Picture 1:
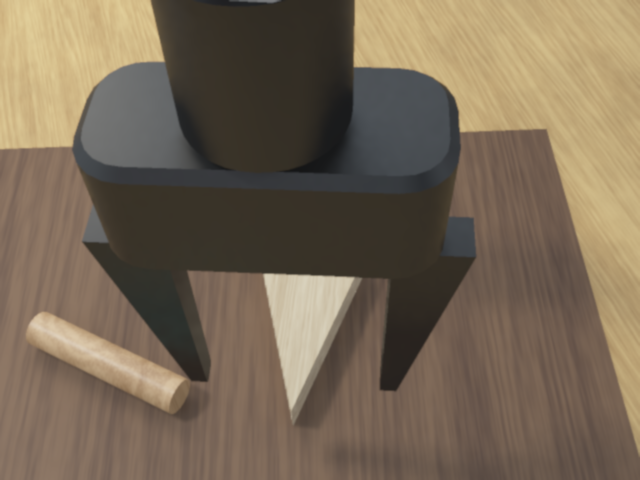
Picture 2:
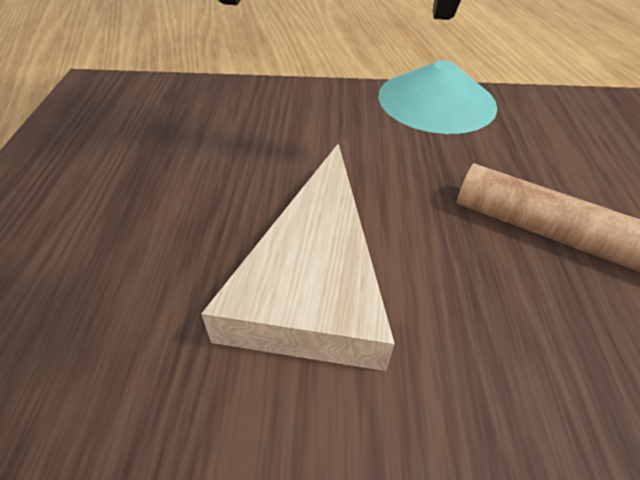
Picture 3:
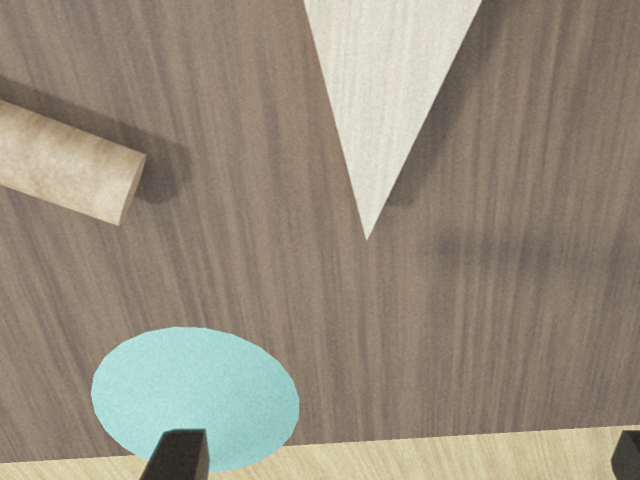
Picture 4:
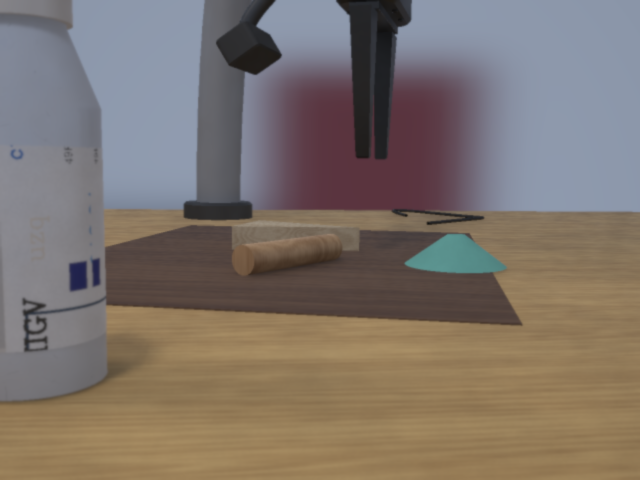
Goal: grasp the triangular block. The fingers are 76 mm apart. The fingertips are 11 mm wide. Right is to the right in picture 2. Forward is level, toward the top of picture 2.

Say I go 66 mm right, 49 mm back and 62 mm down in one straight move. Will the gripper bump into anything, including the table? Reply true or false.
true
